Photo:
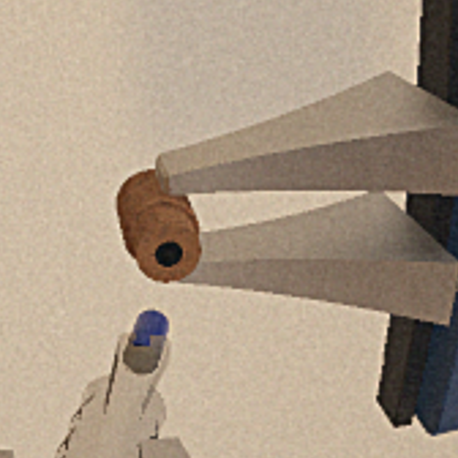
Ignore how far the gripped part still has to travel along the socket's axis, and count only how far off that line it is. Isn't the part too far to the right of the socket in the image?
No
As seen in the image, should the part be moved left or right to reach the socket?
Right
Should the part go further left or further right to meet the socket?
right
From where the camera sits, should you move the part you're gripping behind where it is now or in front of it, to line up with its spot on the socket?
Behind
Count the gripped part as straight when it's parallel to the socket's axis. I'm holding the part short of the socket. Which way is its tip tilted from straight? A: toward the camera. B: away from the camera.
B
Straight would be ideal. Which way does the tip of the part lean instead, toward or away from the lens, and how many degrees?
Away from the lens, 7°
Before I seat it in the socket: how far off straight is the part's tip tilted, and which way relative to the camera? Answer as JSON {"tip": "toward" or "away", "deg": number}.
{"tip": "away", "deg": 7}
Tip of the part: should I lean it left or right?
Left.
